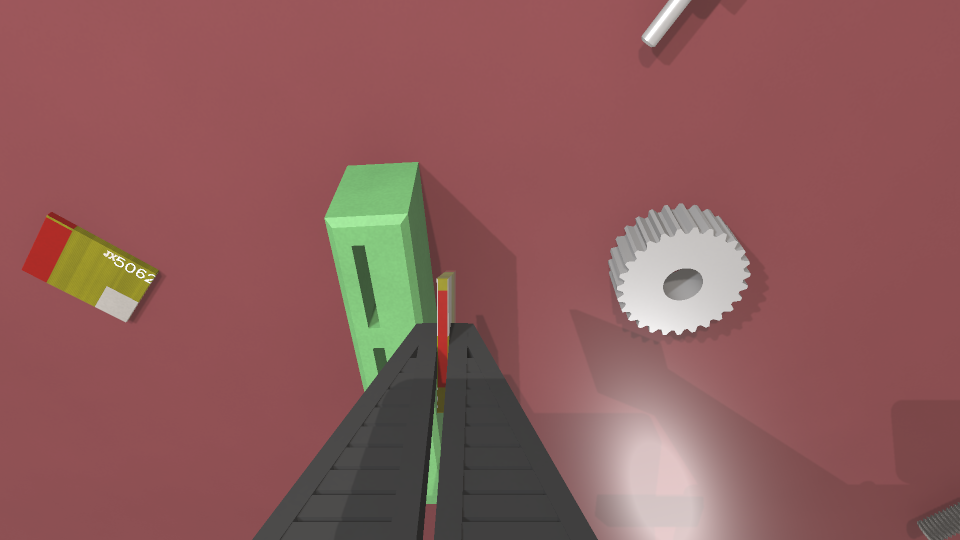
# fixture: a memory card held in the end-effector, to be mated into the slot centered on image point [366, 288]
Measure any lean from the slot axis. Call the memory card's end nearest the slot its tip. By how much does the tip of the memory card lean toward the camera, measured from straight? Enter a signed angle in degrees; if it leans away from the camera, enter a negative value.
-31°

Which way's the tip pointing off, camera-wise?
Away from the camera.

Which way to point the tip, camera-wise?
Toward the camera.

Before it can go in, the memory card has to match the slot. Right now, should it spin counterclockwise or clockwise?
counterclockwise

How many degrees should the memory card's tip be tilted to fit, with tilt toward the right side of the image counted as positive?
-6°

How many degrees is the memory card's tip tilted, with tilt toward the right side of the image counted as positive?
6°

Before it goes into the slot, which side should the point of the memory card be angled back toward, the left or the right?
It should be angled back toward the left.

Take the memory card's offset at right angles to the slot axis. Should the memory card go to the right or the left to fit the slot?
It should go to the left.

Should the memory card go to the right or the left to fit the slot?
It should go to the left.
